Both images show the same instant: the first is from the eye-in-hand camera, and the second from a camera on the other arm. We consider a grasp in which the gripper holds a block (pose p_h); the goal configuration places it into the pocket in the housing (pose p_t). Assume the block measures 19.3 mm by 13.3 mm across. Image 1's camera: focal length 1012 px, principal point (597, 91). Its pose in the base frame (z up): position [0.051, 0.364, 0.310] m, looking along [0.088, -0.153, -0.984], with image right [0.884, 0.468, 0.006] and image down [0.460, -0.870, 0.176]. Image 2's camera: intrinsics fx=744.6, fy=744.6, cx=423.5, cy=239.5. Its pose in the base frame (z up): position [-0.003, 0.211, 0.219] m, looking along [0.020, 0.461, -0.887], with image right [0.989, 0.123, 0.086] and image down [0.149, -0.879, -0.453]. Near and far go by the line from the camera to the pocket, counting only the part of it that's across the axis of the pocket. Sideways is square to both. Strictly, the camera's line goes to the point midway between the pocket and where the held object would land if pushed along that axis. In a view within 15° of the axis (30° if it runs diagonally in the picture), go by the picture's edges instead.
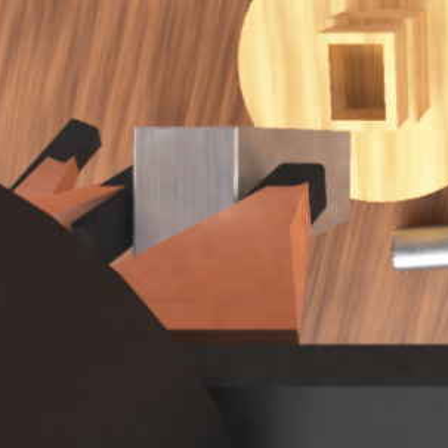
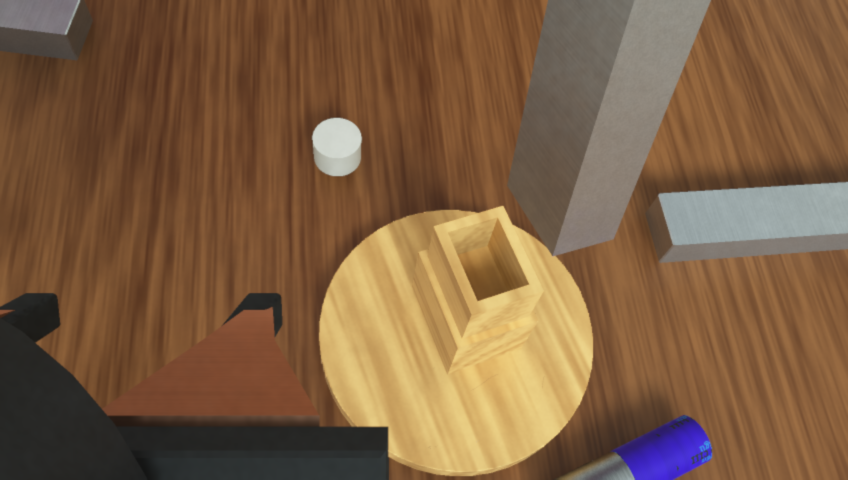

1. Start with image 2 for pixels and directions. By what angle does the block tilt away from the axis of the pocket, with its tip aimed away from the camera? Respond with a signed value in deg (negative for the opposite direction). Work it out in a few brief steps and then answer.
If it were straight, the block would be seen about 33° from end-on
It's seen about 45° from end-on
Its tail end leans 45 - 33 = 12° away from the camera, so its tip points towards the camera
So: -12

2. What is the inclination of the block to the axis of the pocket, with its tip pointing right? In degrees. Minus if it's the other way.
+6

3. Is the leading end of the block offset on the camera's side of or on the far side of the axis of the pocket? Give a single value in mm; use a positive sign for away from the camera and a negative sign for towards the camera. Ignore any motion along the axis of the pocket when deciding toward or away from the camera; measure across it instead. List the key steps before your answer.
Image 2: tip at (558, 213), pocket at (487, 258)
Image 1: tip at (320, 175), pocket at (357, 82)
Let g be the gap along the axis, d the offset away from image 2's camera, and s the offset to the right in image 2
s ≈ 10.3 mm
In image 2 it looks 13.1 mm out along the axis: 0.46 g + 0.89 d - 0.05 s = 13.1
In image 1 it looks 18.6 mm out along the axis: 0.28 g - 0.95 d - 0.15 s = 18.6
Solving: g = 45.0 mm, d = -7.9 mm
So: -7.9

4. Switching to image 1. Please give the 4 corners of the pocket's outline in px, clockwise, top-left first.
(327, 43), (383, 43), (386, 120), (331, 120)

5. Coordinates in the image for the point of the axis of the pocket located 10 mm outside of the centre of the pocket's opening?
(348, 89)

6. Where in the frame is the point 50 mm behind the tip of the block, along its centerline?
(262, 185)

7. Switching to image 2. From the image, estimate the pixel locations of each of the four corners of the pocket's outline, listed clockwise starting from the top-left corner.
(447, 232), (497, 217), (529, 284), (477, 301)

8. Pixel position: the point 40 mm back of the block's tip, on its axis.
(612, 39)

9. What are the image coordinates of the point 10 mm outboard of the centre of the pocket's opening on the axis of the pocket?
(494, 240)

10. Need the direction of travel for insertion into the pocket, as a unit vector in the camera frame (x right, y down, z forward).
[-0.09, 0.45, 0.89]

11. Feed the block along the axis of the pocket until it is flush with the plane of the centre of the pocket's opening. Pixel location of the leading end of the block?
(514, 300)

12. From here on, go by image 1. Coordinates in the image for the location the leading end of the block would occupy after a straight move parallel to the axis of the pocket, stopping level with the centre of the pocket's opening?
(365, 131)

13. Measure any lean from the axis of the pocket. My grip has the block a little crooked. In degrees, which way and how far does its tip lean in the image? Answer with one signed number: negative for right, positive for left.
4°

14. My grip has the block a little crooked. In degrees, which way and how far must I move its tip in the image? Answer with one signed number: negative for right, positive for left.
-4°

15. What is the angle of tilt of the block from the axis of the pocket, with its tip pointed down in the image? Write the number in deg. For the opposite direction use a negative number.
+13
